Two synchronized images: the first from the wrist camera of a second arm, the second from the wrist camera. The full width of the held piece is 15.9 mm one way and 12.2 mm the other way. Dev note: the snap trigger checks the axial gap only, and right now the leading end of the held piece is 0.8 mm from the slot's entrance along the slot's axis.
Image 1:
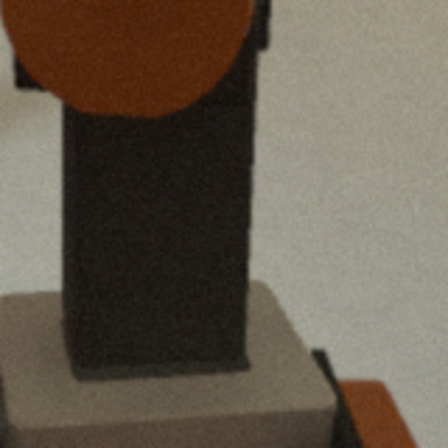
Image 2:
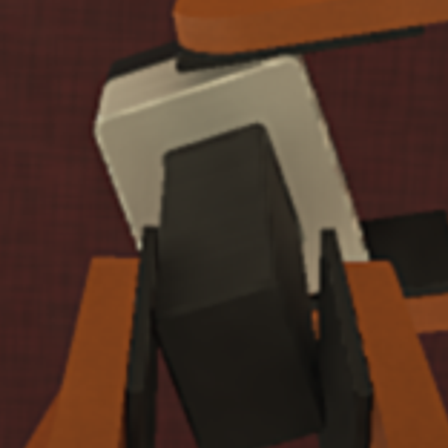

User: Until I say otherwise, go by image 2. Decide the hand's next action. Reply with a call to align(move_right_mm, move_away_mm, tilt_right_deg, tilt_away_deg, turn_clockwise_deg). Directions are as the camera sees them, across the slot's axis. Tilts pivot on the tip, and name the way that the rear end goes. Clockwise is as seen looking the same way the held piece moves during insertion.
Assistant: align(0.1, -0.2, 0, 0, 0)

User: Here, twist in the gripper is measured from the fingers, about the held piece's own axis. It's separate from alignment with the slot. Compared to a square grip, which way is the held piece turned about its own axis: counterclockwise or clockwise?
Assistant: Counterclockwise
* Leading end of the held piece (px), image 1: (151, 335)
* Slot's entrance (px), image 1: (152, 343)
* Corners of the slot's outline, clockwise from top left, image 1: (58, 316), (223, 307), (255, 371), (73, 383)
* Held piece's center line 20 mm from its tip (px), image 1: (155, 136)
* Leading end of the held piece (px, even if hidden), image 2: (233, 204)
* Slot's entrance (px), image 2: (233, 200)
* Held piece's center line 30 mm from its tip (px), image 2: (238, 333)
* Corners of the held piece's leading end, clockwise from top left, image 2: (168, 162), (258, 133), (297, 245), (209, 273)
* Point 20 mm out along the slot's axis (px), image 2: (238, 278)
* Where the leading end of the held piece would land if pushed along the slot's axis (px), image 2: (233, 201)
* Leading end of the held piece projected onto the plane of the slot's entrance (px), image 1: (150, 342)
